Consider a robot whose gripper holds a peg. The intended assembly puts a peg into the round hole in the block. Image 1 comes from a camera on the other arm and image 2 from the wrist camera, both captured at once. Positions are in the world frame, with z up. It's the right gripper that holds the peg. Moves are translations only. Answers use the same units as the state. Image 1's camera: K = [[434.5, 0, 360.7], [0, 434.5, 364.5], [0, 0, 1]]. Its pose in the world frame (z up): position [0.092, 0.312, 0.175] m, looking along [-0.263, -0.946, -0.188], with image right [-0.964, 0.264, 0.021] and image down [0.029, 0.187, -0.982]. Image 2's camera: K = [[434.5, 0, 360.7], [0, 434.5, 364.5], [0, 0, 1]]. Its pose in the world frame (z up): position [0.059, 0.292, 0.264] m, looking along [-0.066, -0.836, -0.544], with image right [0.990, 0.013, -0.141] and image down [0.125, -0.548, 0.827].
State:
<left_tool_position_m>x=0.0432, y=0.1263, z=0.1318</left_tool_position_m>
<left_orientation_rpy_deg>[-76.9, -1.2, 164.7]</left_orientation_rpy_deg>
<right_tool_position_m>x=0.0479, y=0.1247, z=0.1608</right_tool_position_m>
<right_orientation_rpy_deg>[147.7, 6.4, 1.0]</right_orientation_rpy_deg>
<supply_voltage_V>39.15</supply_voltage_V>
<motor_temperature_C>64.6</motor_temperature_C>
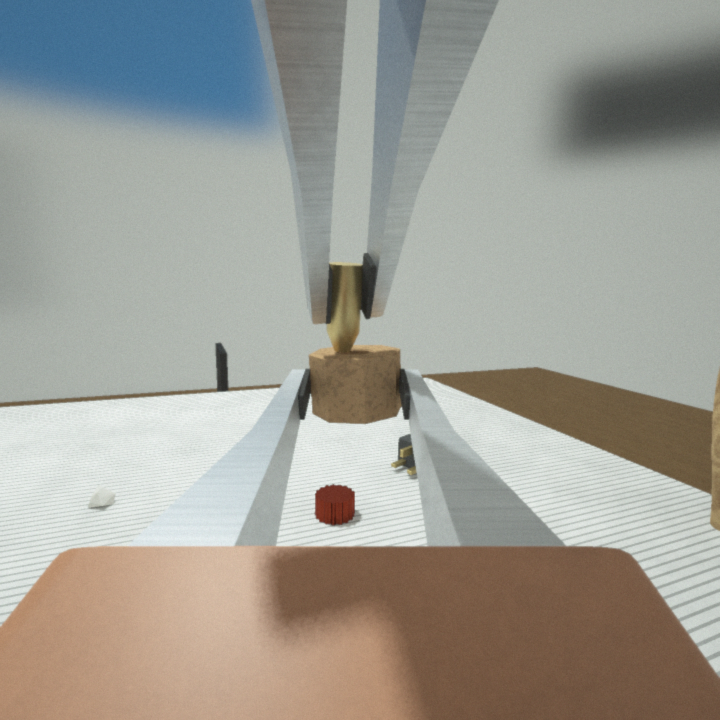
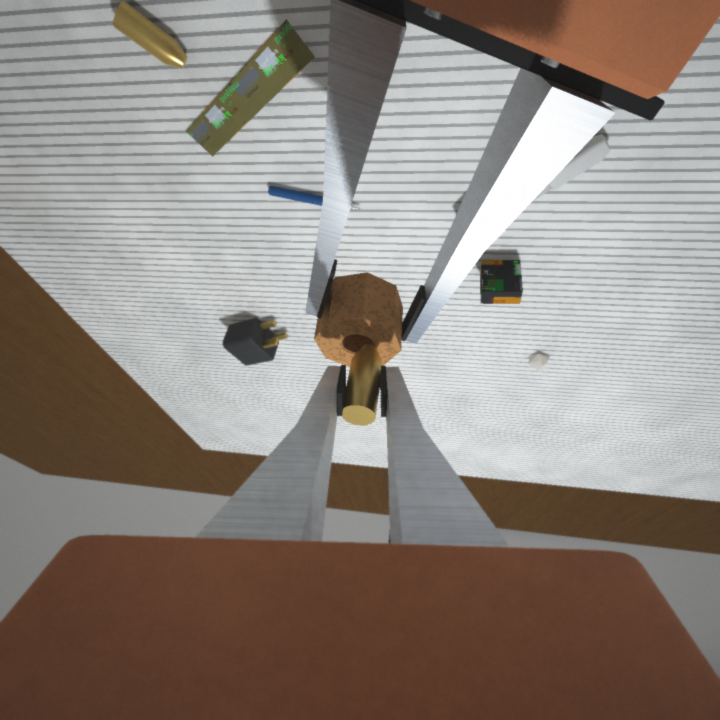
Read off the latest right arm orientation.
[147.7, 6.4, 1.0]
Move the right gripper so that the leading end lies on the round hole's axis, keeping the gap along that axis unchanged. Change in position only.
x=-0.0056, y=0.0018, z=0.0004
